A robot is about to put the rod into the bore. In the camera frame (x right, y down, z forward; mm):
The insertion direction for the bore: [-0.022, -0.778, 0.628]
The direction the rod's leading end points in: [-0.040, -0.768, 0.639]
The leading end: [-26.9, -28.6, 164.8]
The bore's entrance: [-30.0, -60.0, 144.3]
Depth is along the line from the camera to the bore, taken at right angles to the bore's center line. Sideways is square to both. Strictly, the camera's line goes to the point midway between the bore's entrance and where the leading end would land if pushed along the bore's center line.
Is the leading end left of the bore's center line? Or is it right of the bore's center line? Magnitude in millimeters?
Right, 12.3 mm
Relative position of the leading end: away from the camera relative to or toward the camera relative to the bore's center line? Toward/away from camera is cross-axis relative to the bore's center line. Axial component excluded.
Away
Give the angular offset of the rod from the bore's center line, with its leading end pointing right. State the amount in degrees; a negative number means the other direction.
-1
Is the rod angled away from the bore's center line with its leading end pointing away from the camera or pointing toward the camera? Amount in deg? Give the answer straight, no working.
Away, 1 degree
